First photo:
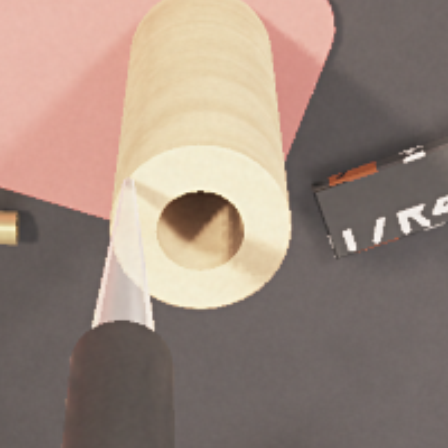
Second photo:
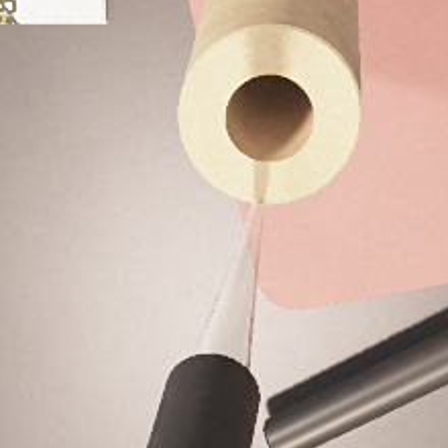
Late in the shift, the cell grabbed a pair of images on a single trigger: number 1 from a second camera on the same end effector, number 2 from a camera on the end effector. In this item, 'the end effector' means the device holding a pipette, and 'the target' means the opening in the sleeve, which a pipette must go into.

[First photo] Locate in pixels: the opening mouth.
[200, 231]

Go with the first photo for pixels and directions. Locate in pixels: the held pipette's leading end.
[128, 182]

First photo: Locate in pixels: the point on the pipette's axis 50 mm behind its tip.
[122, 351]

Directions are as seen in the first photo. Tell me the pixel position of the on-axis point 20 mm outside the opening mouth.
[200, 298]

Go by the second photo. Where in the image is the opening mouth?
[269, 119]

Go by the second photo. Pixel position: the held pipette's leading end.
[259, 203]

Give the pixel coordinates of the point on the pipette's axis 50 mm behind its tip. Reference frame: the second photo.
[216, 379]

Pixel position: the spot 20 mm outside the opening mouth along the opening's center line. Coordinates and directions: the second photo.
[263, 176]

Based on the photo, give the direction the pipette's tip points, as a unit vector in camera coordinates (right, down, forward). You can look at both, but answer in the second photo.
[0.16, -0.63, 0.76]

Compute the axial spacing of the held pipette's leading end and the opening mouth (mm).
0 mm

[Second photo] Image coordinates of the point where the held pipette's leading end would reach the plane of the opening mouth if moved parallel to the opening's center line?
[259, 202]

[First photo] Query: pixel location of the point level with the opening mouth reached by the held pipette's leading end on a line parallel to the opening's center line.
[128, 182]

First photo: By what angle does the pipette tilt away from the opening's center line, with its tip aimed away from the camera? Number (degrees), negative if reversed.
+3

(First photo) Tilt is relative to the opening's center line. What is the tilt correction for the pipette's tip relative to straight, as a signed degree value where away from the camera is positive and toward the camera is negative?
-3°

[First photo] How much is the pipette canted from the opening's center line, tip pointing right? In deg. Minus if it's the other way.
-2

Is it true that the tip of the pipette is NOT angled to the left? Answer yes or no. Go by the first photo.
no

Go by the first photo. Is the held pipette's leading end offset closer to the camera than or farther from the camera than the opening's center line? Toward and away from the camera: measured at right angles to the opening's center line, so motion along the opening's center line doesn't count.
closer

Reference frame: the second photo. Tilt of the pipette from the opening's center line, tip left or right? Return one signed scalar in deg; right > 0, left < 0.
+3

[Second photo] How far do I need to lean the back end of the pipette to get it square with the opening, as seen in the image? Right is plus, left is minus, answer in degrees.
3°
